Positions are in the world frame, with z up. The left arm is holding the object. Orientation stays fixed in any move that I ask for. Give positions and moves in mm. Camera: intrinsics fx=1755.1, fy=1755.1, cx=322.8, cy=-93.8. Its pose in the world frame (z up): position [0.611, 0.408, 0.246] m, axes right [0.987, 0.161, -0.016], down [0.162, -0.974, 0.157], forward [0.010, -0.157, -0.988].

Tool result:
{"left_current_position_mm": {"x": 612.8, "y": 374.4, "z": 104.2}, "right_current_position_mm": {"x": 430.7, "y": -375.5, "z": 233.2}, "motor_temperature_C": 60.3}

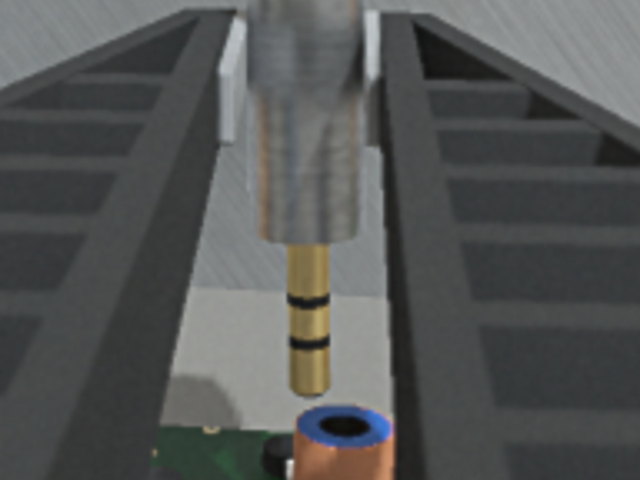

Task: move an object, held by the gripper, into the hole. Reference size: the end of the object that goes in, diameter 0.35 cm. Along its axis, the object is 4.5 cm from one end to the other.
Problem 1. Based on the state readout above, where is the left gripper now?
{"x": 612.8, "y": 374.4, "z": 104.2}
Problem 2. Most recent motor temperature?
60.3 C
